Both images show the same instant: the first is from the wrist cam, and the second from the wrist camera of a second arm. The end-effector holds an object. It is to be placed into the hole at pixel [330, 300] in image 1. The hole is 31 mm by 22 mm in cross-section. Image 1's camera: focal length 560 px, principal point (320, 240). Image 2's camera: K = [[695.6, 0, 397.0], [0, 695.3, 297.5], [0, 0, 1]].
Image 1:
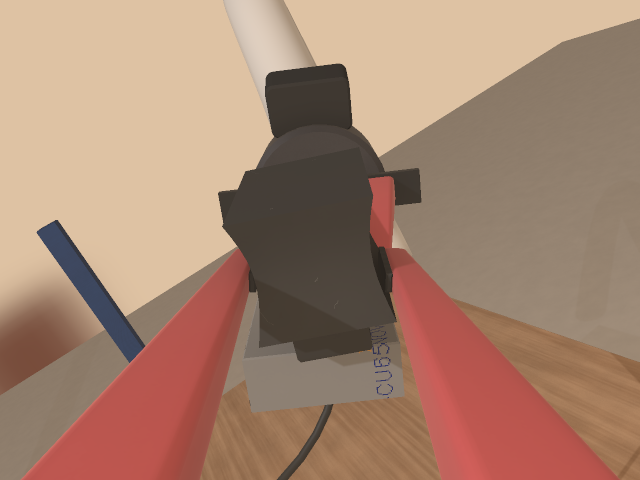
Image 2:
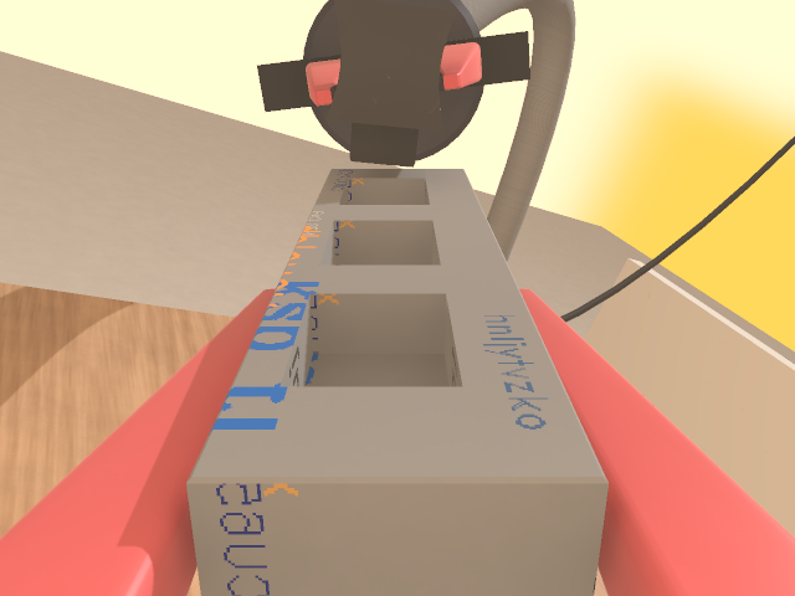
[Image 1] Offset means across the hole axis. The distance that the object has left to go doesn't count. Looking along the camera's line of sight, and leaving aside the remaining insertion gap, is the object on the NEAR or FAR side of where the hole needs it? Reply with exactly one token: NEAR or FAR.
NEAR

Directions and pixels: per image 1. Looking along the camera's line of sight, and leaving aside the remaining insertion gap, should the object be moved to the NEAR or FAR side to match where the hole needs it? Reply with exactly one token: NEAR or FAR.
FAR

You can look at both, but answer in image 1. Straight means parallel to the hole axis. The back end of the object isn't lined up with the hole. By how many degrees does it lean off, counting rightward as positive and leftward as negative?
-5.5°

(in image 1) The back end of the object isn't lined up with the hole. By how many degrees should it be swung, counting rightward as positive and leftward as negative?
+5.5°

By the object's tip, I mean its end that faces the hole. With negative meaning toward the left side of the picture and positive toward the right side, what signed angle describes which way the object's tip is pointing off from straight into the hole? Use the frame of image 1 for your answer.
+5.5°

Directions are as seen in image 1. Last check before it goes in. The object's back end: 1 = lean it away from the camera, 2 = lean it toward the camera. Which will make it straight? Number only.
1
